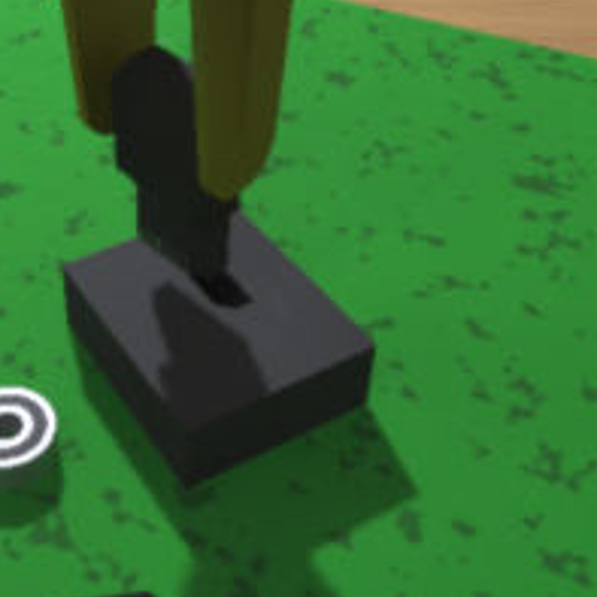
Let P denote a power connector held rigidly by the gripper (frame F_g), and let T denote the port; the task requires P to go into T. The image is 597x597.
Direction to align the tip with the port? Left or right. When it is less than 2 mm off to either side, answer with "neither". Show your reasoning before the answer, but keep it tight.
Tip at [176, 248], port at [209, 275]
Gap along the axis ≈ 8.9 mm
Pushed straight in, it lands at [176, 279]
Its miss has a component of 32.5 px left
Scale that way ≈ 4.7 px/mm
Offset = 32.5 / 4.7 = 6.9 mm
Answer: Right

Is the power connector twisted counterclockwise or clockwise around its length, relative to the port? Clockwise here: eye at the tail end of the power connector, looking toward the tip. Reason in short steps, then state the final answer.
Across its tip, its midline runs from [162, 256] to [189, 240]
Matched to the port, that would run from [160, 254] to [192, 242]
So it's rolled about 12° counterclockwise
Answer: Counterclockwise

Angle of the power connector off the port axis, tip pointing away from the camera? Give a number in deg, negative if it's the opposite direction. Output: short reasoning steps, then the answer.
If it were straight, the power connector would be seen about 48° from end-on
It's seen about 48° from end-on
Its tail end leans 48 - 48 = 0°
Answer: 0
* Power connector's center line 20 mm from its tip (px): [176, 172]
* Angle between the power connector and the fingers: 0°
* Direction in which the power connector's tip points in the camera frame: [0.04, 0.78, 0.63]
